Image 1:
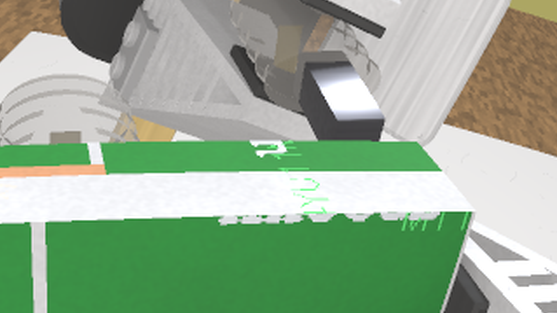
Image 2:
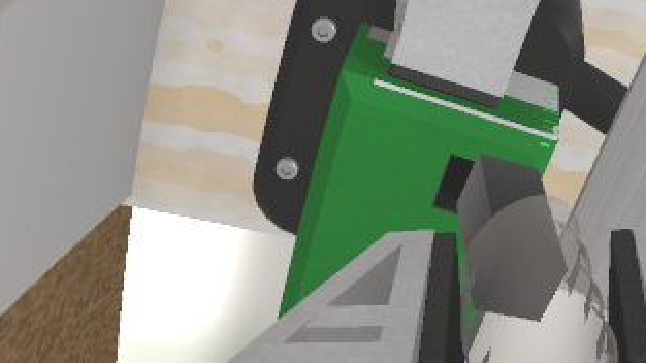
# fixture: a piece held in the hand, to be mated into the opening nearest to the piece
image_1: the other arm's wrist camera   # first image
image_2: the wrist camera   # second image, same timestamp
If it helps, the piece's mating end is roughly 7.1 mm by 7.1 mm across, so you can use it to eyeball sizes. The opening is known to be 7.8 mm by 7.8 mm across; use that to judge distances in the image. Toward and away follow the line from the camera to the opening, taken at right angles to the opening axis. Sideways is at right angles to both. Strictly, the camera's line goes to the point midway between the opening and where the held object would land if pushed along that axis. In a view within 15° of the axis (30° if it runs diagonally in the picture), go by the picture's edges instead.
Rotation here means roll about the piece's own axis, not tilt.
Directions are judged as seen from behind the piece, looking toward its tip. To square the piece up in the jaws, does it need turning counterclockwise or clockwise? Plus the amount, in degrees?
24° counterclockwise
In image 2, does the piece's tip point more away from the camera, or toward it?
Away
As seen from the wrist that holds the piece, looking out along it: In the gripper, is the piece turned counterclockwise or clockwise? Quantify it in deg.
24° clockwise
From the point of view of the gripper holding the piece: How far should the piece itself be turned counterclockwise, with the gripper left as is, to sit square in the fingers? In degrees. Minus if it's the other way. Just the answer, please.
24
